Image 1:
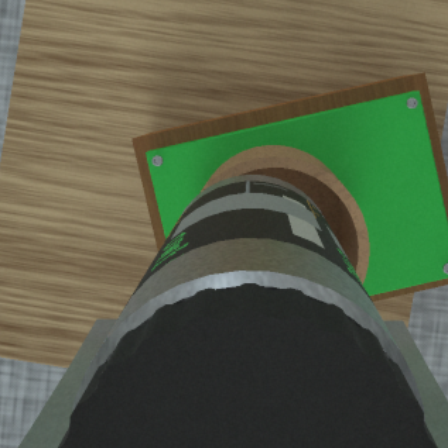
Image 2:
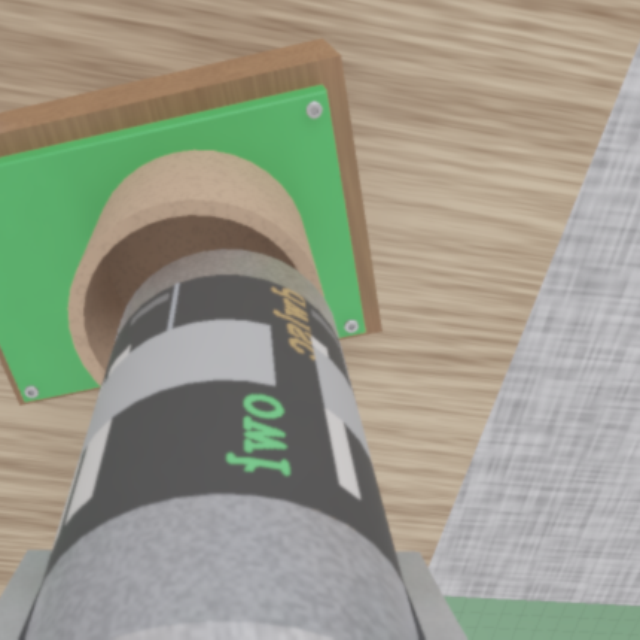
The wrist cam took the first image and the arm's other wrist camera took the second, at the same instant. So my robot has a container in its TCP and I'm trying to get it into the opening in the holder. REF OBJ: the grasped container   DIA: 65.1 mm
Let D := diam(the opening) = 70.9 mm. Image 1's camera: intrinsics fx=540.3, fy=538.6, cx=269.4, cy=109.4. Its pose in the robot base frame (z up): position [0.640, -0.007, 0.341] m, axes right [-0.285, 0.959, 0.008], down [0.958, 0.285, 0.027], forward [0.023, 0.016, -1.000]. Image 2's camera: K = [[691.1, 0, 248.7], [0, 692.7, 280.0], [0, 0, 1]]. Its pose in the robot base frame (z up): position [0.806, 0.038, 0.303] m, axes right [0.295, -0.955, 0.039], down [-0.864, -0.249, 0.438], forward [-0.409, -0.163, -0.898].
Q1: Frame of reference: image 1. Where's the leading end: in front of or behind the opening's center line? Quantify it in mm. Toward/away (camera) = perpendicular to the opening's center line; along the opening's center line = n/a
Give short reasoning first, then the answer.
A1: Image 1: leading end at x=252, y=254, opening at x=275, y=250
Image 2: leading end at x=228, y=346, opening at x=197, y=321
Let g be the gap along the axis, d the offset away from image 1's camera, and s the offset to the right in image 1
s ≈ -9.4 mm
In image 1 it looks 1.0 mm out along the axis: 0.28 g + 0.96 d + 0.07 s = 1.0
In image 2 it looks 7.1 mm out along the axis: 0.49 g - 0.87 d + 0.05 s = 7.1
Solving: g = 12.2 mm, d = -1.8 mm
Answer: in front, 1.8 mm
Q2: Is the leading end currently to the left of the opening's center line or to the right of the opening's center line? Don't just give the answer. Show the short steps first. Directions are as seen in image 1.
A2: Leading end at x=252, y=254, opening at x=275, y=250
Gap along the axis ≈ 12.1 mm
Pushed straight in, it lands at x=252, y=246
Its miss has a component of 22.2 px to the left
Scale that way ≈ 2.37 px/mm
Offset = 22.2 / 2.37 = 9.4 mm
Answer: left
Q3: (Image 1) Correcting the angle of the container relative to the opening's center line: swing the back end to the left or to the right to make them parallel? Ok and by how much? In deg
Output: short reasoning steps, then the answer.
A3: Leading end at x=252, y=254
50 mm back along its center line: x=251, y=302
If it were straight, that would be at x=248, y=302
The difference has a component of 3.2 px to the right
At about 3.25 px/mm, that's 3.2 / 3.25 = 1.0 mm
Its back end leans asin(1.0 / 50) = 1° that way, so its leading end points to the left
Answer: left, 1°
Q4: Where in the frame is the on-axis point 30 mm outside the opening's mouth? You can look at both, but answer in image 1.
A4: x=276, y=274
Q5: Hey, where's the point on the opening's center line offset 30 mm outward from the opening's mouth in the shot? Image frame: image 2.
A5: x=194, y=375
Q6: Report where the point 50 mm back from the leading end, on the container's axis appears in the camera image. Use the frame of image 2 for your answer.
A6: x=226, y=458
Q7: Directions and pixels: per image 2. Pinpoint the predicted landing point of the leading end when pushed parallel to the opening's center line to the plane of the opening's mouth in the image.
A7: x=227, y=326
